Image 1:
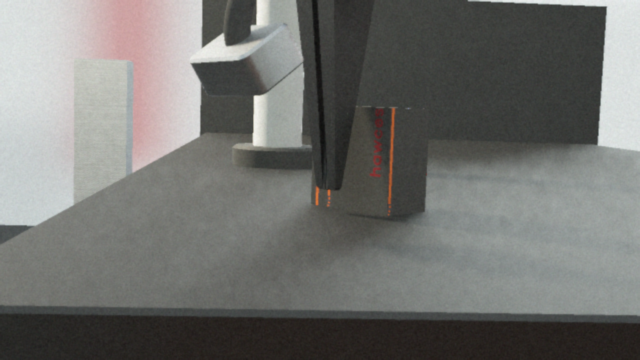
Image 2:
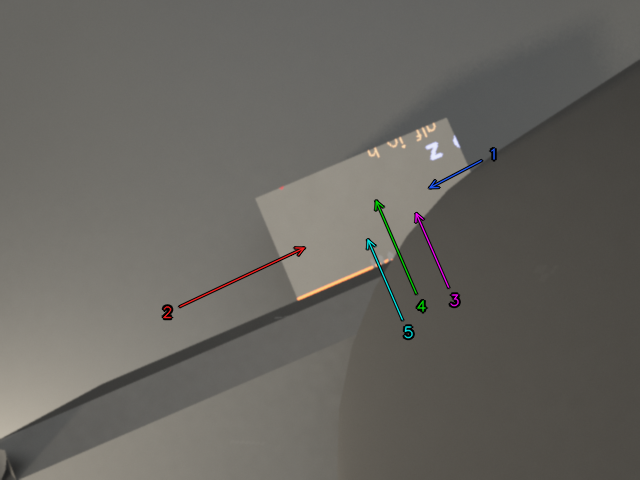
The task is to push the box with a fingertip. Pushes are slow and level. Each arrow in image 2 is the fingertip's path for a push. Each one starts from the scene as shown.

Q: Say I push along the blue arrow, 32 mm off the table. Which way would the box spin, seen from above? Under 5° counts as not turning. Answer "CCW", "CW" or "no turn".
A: no turn

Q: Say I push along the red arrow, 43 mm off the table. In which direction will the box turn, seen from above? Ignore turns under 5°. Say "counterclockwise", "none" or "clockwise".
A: none

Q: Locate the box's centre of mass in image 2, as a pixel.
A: (365, 220)
